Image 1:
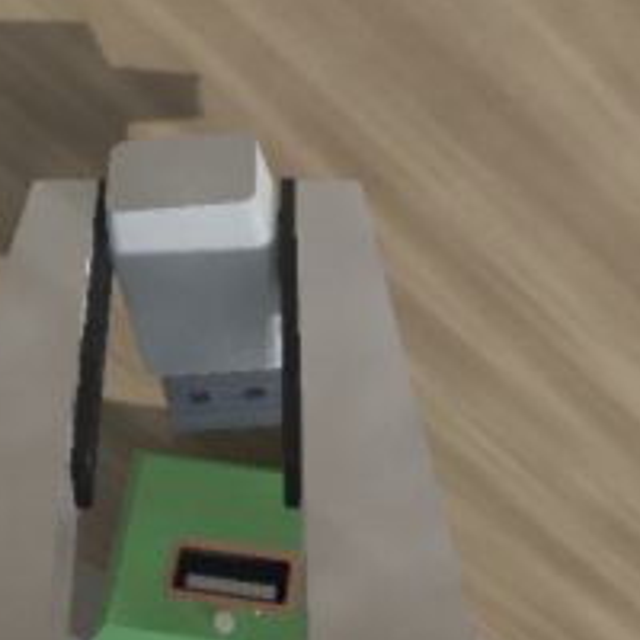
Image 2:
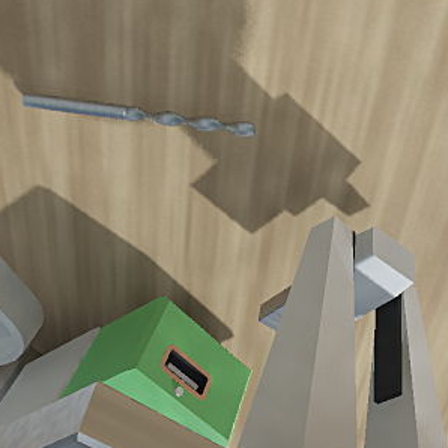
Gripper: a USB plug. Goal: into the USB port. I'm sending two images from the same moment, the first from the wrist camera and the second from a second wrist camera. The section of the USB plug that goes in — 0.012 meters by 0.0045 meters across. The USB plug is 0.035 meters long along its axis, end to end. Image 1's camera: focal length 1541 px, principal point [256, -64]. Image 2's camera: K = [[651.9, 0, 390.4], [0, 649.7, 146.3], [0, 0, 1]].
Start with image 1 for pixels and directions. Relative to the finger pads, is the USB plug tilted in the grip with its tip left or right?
right
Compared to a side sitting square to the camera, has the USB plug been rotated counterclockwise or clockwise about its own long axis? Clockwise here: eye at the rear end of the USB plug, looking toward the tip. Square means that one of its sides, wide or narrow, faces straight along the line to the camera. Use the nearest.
clockwise
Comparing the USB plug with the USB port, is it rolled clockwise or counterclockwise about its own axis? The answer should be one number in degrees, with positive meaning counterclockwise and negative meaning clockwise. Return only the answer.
9
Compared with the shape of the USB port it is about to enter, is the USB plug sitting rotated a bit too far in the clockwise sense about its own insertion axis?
No
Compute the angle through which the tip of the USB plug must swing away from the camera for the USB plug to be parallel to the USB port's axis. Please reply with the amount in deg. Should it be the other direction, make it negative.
1
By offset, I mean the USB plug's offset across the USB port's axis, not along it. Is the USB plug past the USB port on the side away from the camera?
Yes
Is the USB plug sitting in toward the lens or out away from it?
out
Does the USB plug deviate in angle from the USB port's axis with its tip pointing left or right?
right
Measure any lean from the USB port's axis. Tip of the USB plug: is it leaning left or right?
Right.
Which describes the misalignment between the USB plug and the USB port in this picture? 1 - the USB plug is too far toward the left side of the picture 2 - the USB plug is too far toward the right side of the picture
2
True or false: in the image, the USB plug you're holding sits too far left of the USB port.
False
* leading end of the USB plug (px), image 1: [235, 408]
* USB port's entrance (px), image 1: [231, 575]
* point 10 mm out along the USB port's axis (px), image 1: [230, 527]
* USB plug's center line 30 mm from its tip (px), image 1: [190, 209]
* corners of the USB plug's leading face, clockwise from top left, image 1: [176, 393], [295, 384], [296, 424], [174, 433]
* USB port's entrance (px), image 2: [186, 372]
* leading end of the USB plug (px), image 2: [279, 324]
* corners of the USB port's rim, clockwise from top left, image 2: [171, 348], [208, 378], [201, 396], [163, 365]
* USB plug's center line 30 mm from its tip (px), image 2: [376, 265]
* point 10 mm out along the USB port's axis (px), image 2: [216, 358]
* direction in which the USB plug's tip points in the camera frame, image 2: [-0.74, 0.52, 0.43]
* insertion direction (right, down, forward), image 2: [-0.81, 0.45, 0.37]
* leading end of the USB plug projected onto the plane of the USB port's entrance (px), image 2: [191, 364]
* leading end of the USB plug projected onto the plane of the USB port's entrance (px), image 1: [237, 555]
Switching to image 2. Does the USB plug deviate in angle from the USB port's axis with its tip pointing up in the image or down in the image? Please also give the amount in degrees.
down, 5°
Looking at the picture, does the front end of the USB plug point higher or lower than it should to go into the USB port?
lower
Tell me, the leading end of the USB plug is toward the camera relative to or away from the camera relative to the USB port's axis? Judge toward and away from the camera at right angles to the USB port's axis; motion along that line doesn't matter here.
away
